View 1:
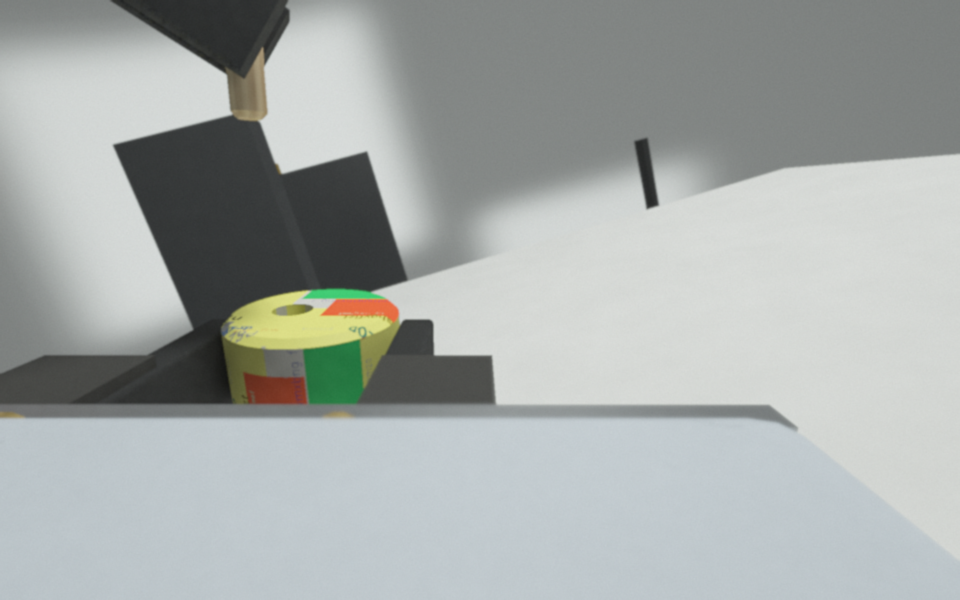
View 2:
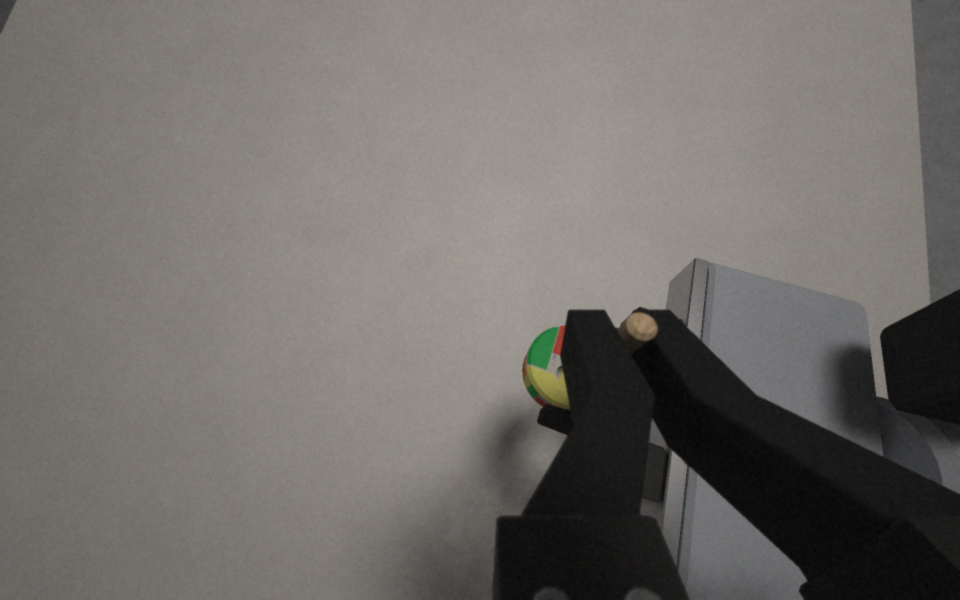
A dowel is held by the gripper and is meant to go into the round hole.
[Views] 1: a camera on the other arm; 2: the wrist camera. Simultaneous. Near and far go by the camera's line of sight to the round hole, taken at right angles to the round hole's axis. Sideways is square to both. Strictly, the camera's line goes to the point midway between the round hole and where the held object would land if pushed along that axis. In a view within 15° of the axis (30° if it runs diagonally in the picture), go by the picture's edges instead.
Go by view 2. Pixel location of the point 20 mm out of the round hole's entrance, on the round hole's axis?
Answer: (581, 362)
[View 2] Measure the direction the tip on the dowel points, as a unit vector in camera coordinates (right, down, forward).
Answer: [0.05, 0.44, 0.90]
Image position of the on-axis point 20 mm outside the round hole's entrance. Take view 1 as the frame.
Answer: (280, 204)
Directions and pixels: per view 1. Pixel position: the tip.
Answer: (249, 119)
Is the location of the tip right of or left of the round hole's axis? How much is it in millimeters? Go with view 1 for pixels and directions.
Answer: Left, 3.3 mm
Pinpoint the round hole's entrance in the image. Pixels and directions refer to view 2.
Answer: (566, 374)
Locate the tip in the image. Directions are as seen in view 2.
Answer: (601, 362)
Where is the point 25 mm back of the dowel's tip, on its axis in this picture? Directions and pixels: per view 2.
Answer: (637, 330)
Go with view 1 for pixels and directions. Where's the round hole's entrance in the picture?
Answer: (292, 309)
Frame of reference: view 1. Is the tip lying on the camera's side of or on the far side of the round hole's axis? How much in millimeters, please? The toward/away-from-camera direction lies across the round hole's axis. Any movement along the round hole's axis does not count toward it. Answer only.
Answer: Camera's side, 0.6 mm
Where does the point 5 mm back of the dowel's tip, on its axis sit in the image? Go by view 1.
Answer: (247, 87)
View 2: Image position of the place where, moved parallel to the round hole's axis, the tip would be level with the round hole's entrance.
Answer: (569, 383)
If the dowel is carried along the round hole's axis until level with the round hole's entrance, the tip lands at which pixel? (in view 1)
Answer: (274, 312)
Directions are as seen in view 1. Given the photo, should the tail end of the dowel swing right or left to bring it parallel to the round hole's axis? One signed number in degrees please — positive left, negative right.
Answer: 2
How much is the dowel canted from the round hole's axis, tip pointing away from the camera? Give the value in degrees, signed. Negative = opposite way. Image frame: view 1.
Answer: -3
